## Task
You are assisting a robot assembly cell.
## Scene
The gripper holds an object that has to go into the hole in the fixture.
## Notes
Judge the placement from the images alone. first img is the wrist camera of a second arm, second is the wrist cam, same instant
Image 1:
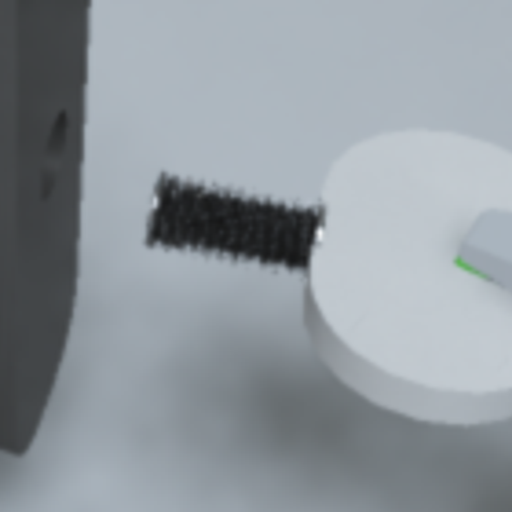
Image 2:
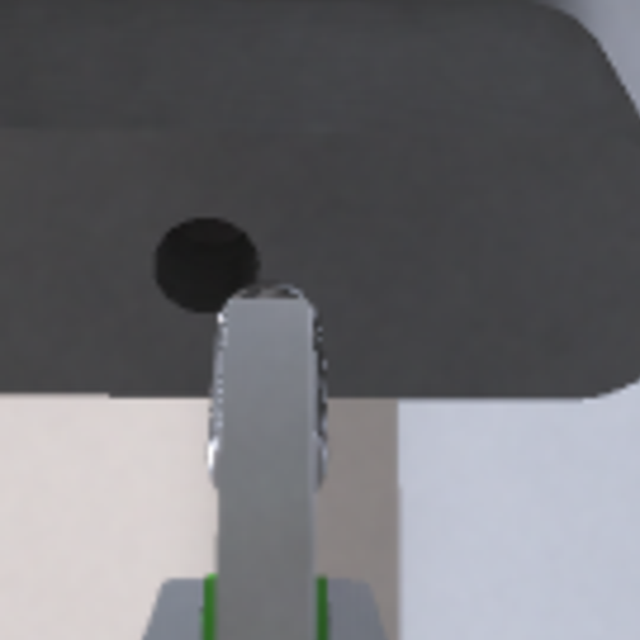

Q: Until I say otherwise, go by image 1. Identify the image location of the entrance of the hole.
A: [54, 155]

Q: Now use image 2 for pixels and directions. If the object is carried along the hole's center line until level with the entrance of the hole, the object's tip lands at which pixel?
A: [270, 257]

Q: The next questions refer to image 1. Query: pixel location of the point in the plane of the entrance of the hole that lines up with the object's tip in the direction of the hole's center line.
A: [55, 187]

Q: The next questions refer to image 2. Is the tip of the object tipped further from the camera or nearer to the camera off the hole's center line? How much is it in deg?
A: Further, 1°

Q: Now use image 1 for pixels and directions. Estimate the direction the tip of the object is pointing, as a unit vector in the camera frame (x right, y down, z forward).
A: [-0.95, -0.19, 0.24]

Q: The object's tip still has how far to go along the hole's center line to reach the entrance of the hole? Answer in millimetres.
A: 12.3 mm

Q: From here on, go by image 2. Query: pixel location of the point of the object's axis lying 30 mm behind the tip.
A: [266, 557]

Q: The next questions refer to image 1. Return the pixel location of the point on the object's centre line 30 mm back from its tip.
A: [410, 260]

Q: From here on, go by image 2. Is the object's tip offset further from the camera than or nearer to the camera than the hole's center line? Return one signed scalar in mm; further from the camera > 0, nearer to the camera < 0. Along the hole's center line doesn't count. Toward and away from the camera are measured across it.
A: -1.3

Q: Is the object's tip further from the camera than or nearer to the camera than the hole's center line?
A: Nearer

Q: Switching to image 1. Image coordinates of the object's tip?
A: [153, 209]

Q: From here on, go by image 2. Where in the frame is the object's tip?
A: [269, 327]

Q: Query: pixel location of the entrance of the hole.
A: [206, 266]

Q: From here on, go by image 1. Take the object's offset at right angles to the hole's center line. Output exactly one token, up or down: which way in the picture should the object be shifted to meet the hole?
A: up

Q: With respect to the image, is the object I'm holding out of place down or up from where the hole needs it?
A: down
